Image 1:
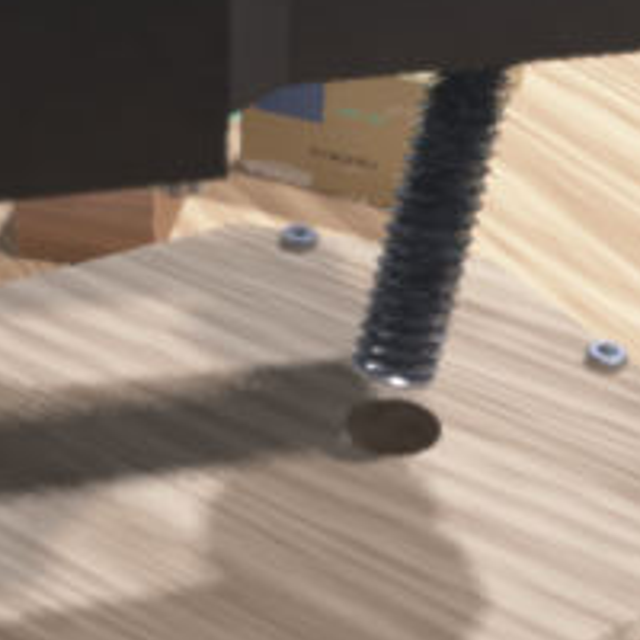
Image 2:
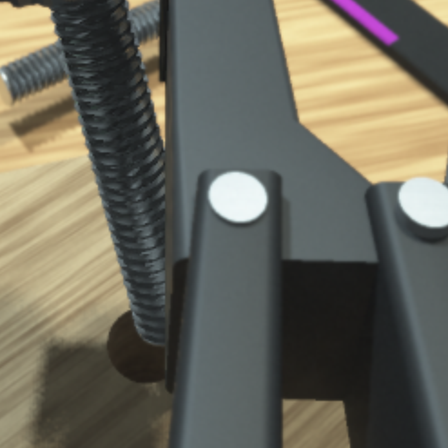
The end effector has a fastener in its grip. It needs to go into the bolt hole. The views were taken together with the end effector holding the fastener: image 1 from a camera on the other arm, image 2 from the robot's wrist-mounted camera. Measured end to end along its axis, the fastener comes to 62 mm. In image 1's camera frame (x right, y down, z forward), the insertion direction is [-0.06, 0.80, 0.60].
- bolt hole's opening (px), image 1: (393, 426)
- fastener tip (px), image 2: (170, 320)
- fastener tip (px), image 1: (391, 375)

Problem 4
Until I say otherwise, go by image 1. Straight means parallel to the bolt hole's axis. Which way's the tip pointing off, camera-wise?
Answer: Toward the camera.

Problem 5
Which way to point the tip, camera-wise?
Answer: Away from the camera.
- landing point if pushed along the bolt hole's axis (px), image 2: (168, 359)
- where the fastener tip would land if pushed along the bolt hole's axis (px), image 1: (384, 445)

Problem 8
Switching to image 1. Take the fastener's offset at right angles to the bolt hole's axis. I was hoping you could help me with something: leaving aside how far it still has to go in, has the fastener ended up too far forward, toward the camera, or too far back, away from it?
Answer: forward

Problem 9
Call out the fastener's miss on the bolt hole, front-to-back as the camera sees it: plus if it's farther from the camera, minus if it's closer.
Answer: -4 mm
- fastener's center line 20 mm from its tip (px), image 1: (438, 196)
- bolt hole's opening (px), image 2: (146, 343)
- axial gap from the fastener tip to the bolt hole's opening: 10 mm
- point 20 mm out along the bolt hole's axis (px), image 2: (149, 259)

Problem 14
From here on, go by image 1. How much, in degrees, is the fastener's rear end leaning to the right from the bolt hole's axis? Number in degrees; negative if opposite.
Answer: 8.9

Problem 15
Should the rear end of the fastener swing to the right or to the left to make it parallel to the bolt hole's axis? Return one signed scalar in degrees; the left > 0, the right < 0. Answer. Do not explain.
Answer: 8.9
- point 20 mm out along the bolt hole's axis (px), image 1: (408, 276)

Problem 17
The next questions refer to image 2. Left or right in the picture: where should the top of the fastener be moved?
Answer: Right

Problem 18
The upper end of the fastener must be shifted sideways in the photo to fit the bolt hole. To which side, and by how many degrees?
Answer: Right, 14.6°
